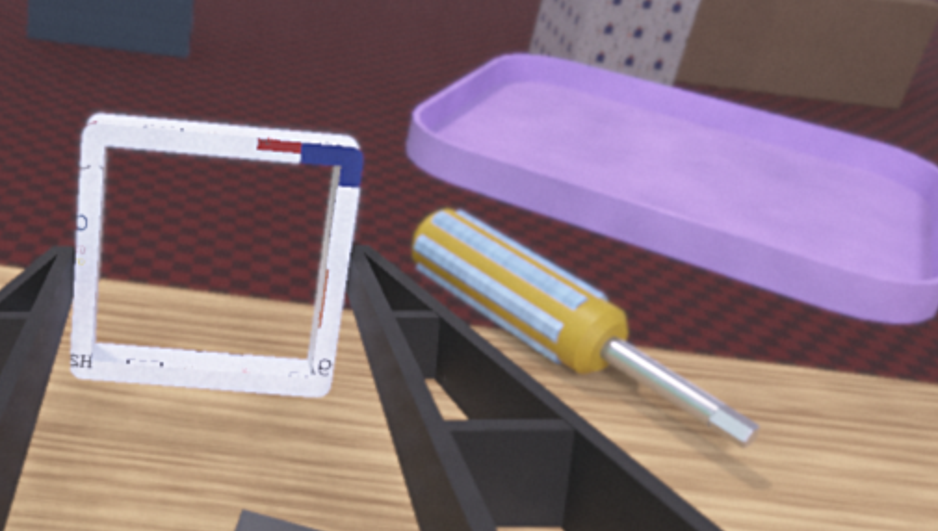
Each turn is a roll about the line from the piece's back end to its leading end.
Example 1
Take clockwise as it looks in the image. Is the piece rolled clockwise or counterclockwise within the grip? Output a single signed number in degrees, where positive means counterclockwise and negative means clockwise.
-5
